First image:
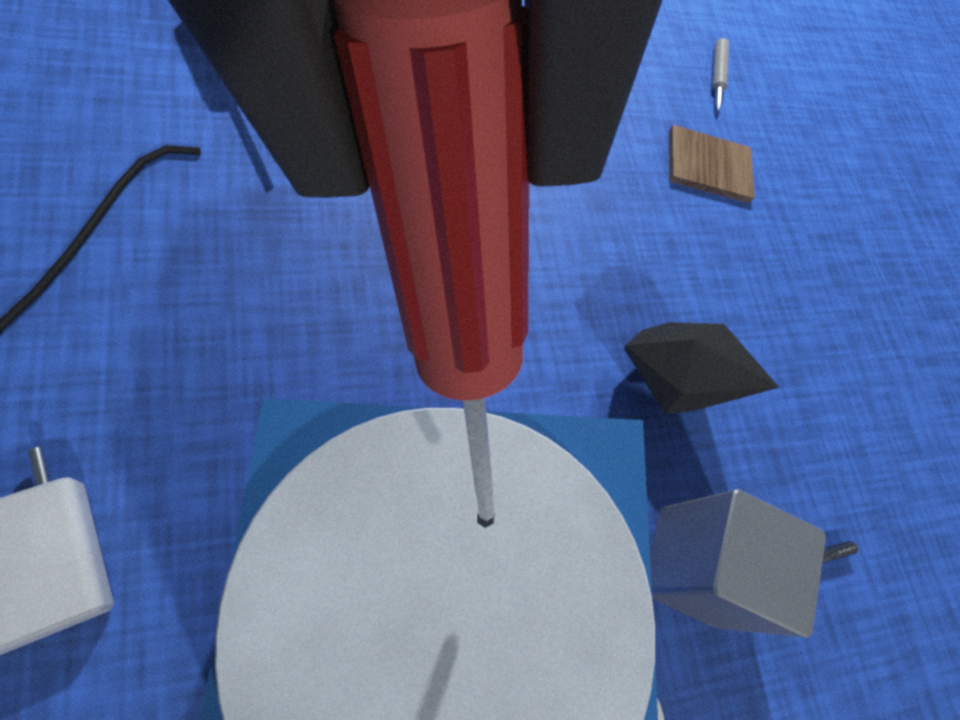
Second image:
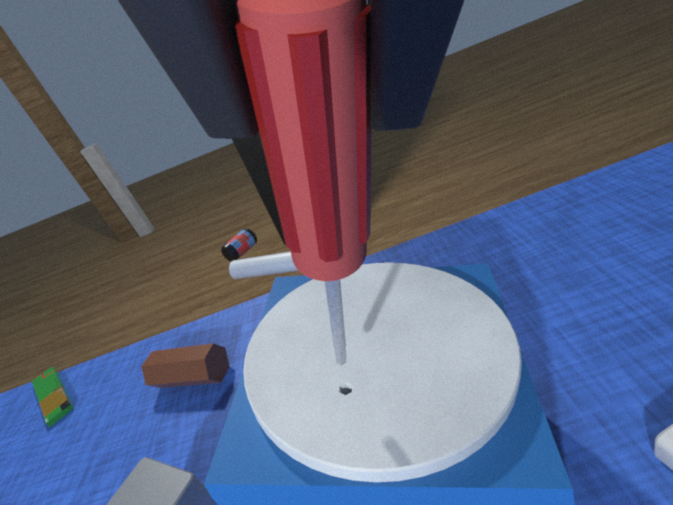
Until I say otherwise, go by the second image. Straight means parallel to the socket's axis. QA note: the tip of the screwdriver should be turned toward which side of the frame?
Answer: Right
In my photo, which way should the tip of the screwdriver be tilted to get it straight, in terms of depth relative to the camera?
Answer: Toward the camera
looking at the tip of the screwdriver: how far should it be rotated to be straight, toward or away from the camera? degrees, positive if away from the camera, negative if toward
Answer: -18°
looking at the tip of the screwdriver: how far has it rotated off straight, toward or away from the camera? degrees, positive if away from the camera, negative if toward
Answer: +18°
